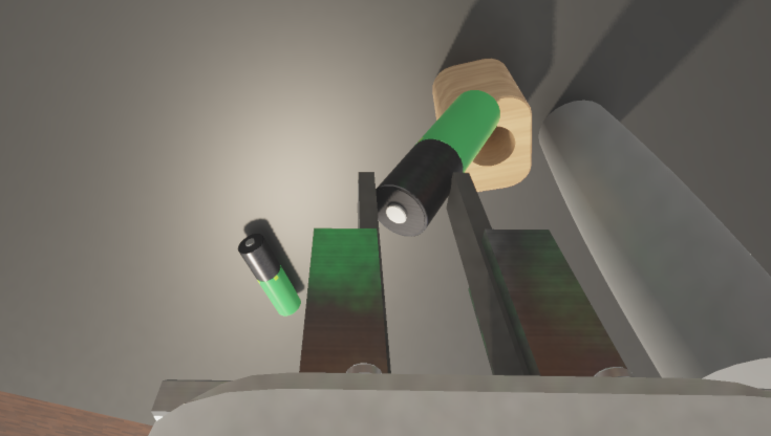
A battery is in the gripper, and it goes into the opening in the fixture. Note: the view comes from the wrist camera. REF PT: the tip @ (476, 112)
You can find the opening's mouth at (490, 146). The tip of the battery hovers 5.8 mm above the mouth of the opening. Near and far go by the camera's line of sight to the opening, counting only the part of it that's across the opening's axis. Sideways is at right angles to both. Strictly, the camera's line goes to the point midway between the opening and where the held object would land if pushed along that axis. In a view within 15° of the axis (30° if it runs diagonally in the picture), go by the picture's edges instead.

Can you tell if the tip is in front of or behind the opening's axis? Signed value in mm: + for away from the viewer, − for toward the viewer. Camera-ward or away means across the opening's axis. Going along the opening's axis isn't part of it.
-21.1

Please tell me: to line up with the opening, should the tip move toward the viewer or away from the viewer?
away
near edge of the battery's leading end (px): (470, 90)
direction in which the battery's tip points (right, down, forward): [0.55, -0.57, 0.61]
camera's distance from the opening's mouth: 18.8 cm
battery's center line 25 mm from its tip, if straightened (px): (489, 146)
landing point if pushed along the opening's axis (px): (473, 105)
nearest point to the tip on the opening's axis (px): (493, 154)
